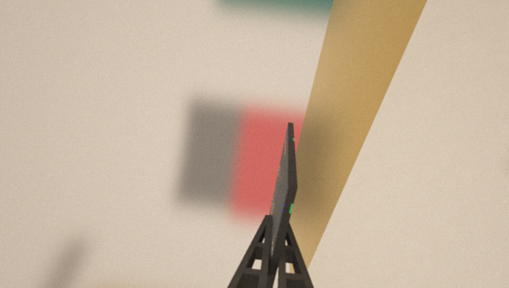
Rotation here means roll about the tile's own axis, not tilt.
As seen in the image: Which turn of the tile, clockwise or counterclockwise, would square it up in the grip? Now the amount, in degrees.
7° counterclockwise
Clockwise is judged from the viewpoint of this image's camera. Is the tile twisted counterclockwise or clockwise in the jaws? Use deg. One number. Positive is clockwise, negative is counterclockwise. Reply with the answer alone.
7
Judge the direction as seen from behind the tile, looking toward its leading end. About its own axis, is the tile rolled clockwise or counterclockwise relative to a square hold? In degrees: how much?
7° clockwise
